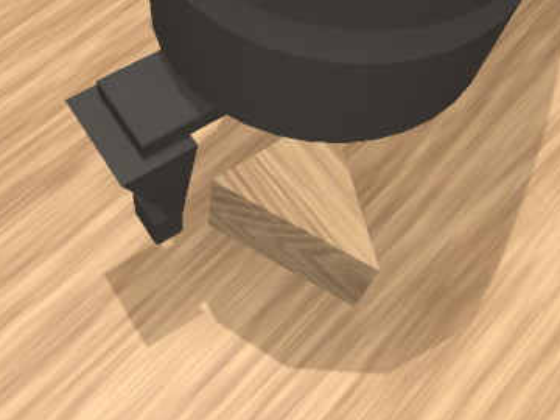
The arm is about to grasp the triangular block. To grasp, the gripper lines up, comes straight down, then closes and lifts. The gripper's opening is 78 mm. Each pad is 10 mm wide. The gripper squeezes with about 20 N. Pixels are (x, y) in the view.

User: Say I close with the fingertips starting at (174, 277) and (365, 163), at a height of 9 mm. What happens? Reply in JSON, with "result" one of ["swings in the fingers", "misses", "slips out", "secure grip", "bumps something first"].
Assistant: {"result": "secure grip"}
